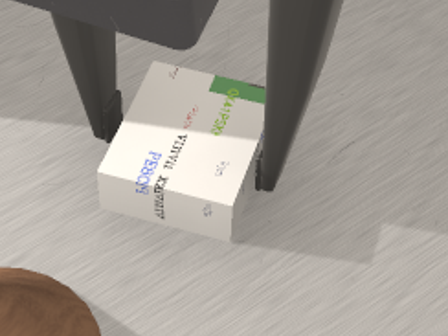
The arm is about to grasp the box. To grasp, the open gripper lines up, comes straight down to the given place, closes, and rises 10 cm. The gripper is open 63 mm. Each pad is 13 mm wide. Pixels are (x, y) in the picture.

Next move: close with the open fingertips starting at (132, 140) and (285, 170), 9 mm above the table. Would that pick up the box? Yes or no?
No
